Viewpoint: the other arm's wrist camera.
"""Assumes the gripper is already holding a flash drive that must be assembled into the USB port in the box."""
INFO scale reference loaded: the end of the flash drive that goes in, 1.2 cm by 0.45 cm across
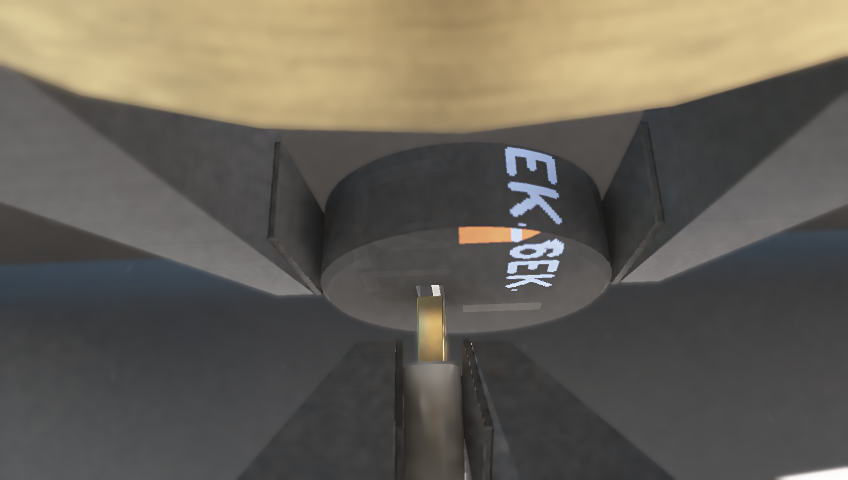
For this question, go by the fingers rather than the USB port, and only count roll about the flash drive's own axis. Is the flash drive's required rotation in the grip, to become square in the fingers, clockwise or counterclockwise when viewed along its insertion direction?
Clockwise
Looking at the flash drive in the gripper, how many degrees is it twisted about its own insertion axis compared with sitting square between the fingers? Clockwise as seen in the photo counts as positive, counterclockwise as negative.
-6°
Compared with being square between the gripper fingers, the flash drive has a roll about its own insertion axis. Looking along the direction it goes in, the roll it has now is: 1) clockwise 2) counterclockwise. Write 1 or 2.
2
